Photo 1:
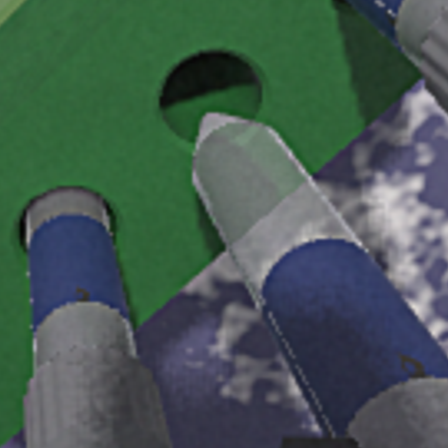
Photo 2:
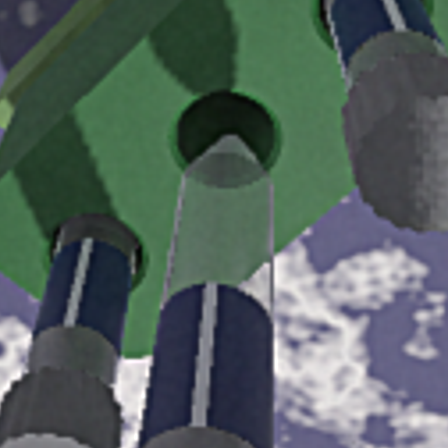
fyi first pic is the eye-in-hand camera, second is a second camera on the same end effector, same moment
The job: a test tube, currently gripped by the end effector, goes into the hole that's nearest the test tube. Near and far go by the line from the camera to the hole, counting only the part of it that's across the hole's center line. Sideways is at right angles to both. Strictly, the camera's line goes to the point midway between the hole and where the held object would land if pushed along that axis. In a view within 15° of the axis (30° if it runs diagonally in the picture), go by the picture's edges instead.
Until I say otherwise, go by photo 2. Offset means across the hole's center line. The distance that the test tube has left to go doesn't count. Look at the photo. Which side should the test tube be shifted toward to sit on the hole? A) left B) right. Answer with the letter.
A
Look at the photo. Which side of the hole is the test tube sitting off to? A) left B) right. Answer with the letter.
B
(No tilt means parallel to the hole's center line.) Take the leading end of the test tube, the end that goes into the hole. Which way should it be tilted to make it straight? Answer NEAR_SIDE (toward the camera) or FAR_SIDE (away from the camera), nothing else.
FAR_SIDE
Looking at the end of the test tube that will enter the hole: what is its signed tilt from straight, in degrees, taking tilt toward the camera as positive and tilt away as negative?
2°
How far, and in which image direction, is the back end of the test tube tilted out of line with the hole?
3° to the left
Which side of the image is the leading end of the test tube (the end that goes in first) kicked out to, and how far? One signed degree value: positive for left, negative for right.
-3°
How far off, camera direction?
2 mm too close to the camera.
